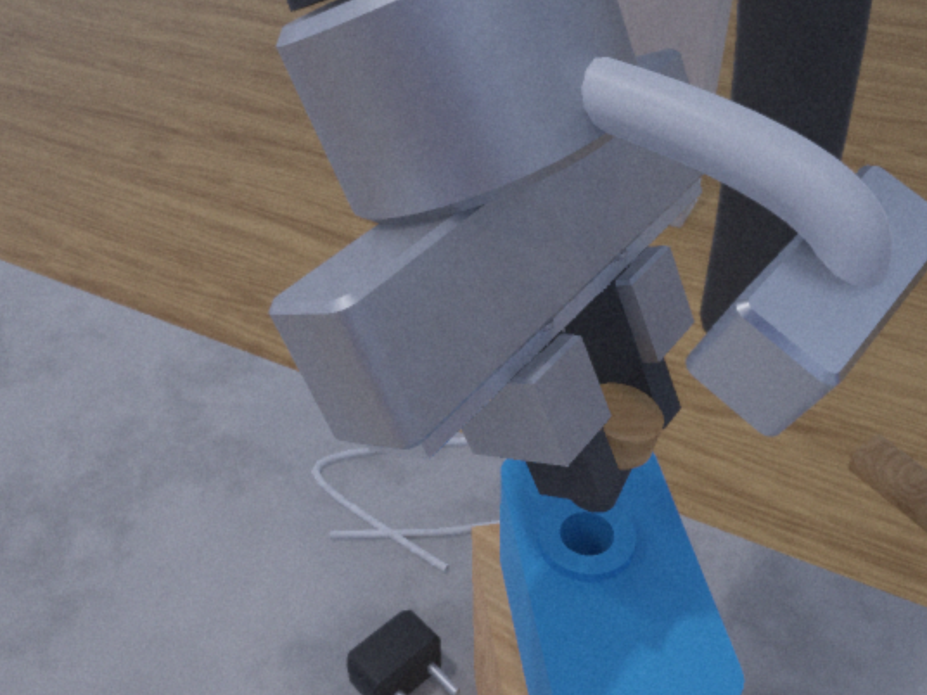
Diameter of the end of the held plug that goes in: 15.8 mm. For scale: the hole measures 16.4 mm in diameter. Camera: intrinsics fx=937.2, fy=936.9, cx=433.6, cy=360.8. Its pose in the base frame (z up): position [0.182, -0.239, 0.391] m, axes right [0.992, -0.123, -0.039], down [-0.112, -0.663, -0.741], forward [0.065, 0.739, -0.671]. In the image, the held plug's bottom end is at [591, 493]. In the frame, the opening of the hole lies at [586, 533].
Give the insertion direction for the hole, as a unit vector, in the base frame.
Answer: [0.00, 0.00, -1.00]
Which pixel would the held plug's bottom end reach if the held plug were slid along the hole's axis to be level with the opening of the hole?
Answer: [586, 541]
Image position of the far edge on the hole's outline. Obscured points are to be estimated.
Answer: [589, 512]
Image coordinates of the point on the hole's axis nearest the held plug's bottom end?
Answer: [592, 485]
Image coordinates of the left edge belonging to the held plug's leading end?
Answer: [567, 487]
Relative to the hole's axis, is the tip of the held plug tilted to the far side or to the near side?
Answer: near side
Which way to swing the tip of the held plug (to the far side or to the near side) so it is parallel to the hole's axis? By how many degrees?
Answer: 4.5° to the far side
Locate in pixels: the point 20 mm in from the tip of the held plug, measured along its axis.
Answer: [610, 444]
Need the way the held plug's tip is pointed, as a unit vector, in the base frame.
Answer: [-0.19, -0.02, -0.98]
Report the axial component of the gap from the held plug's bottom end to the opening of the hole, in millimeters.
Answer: 22.2
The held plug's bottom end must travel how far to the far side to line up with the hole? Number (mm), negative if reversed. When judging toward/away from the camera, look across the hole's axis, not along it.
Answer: +3.0
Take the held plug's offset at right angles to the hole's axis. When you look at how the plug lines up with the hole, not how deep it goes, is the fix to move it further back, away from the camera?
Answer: Yes
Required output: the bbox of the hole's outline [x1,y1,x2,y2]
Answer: [559, 512, 614, 555]
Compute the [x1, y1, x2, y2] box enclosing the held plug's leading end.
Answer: [567, 475, 616, 512]
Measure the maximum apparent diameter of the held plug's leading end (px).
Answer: 51
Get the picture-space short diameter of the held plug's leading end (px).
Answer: 35
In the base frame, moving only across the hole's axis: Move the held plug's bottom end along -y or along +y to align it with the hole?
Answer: +y
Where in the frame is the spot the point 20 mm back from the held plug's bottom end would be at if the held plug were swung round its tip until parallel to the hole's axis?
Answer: [597, 445]
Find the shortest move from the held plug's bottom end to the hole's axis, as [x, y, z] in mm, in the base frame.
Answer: [0.9, 2.8, 0.0]
